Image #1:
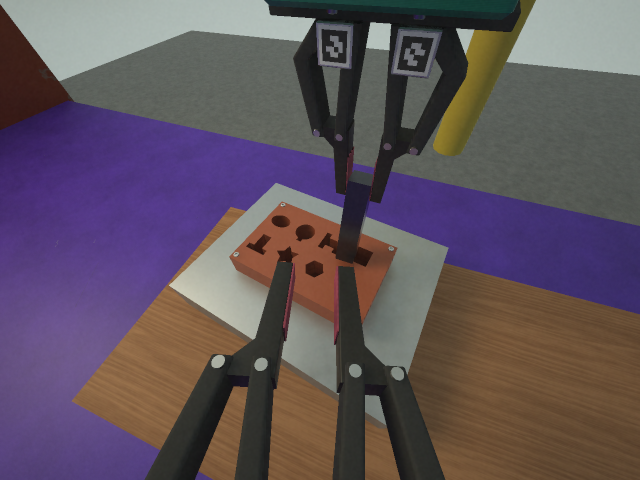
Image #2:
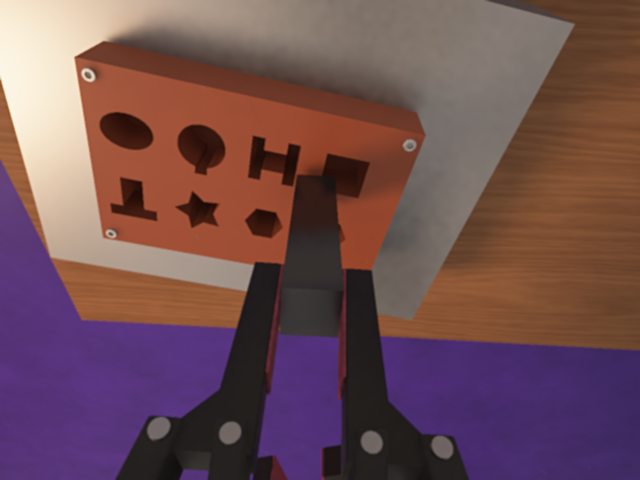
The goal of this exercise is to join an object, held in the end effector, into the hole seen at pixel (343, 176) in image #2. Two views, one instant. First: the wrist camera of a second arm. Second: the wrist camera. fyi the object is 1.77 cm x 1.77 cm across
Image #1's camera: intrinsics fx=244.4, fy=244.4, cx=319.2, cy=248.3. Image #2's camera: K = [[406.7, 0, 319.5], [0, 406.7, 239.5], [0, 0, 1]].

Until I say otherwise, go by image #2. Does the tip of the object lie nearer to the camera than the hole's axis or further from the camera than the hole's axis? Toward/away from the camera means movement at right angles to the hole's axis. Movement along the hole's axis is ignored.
further

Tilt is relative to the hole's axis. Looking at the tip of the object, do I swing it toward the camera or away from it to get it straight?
Toward

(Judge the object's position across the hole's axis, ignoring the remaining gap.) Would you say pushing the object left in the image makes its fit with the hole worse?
Yes

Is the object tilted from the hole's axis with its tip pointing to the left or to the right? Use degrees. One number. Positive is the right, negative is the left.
-2

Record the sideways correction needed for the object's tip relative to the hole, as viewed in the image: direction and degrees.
Right, 2°

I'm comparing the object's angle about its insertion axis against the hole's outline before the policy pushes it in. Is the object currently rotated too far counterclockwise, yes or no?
Yes.

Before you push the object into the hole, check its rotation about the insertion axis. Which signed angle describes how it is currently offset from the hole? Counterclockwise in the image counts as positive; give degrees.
+8°

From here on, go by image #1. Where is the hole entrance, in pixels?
(360, 255)

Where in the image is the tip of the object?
(346, 255)

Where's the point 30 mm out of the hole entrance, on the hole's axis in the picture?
(364, 236)

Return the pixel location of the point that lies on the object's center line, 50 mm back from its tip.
(354, 215)

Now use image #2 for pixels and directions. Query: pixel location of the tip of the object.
(314, 193)

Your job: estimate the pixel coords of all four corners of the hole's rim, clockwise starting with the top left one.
(327, 153), (370, 162), (358, 198), (318, 190)

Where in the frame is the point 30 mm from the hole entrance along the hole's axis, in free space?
(344, 213)

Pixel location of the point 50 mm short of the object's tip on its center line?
(312, 248)

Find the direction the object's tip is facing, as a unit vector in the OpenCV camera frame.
[0.00, -0.51, 0.86]

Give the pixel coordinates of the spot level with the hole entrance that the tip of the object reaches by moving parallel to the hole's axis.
(315, 188)

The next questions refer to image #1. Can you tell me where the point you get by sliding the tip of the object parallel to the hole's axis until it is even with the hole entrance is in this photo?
(346, 257)
